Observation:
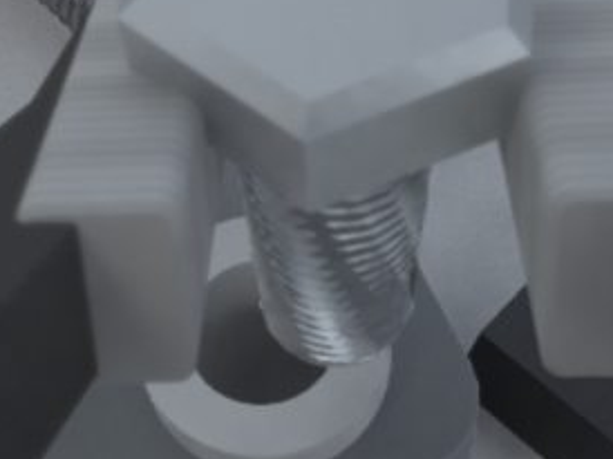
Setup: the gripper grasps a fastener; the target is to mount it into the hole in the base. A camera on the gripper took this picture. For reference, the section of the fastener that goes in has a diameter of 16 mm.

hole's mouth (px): (261, 330)
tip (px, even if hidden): (335, 296)
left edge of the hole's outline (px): (185, 341)
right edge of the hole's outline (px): (338, 320)
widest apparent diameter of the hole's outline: 154 px
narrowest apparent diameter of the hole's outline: 144 px
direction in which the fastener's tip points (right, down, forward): [0.07, 0.44, 0.90]
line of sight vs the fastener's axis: 20 degrees
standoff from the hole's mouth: 9.5 mm
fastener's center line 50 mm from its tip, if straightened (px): (315, 29)
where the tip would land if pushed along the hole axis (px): (338, 329)
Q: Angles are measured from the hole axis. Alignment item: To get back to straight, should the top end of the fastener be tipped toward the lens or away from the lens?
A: The top end should be tipped 2° away from the lens.
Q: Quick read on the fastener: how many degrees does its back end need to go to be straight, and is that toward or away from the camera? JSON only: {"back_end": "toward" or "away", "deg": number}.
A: {"back_end": "away", "deg": 2}
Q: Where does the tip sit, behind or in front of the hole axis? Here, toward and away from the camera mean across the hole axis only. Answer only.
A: in front
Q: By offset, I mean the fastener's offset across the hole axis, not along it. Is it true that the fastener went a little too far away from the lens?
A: No
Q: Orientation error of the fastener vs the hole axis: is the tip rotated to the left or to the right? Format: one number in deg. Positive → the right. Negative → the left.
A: -1
